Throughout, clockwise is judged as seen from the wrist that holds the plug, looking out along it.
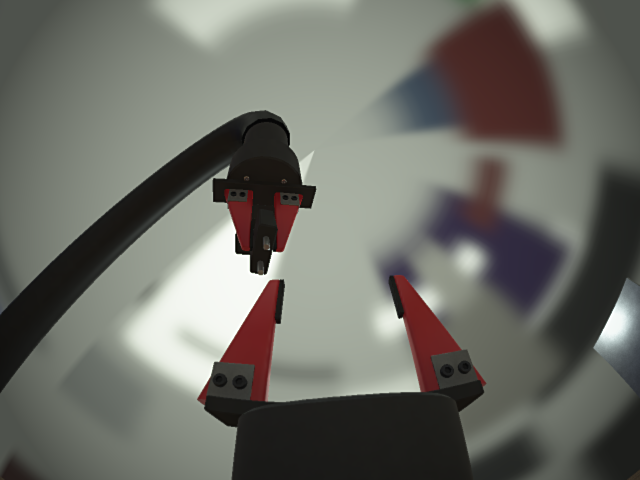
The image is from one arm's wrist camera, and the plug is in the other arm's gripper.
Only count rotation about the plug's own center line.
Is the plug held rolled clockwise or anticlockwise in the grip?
Anticlockwise

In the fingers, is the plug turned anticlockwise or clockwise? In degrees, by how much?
Anticlockwise, 8°

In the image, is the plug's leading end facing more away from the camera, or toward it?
Toward
